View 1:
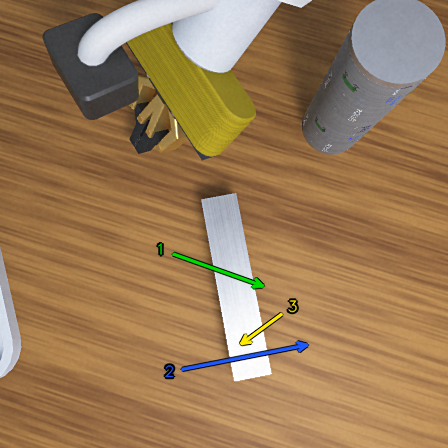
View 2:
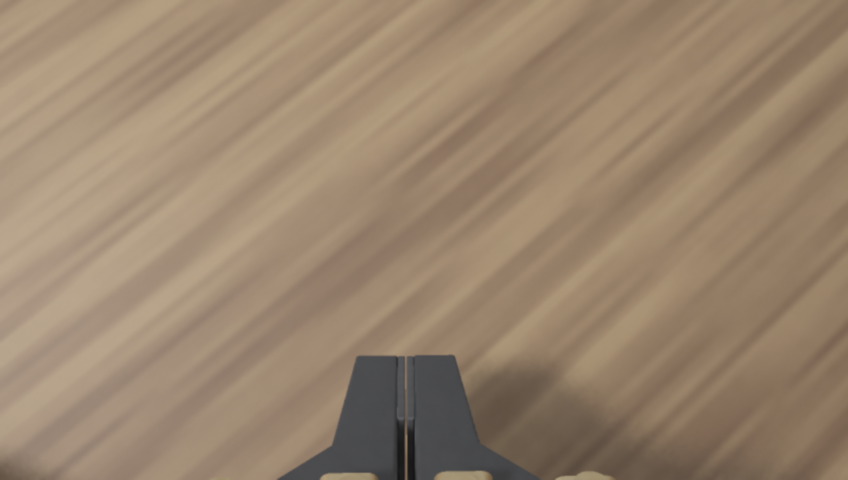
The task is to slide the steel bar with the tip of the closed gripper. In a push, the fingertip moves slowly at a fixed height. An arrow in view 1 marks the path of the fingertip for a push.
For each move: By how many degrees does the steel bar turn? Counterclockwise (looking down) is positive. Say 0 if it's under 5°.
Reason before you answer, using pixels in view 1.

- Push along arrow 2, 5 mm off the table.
Center of mass: (234, 283)
Path: (182, 369) to (306, 345)
Looking along the push, its line passes 62 mm right of the center of mass.
Pushing on the right turns it counterclockwise.
Answer: 55
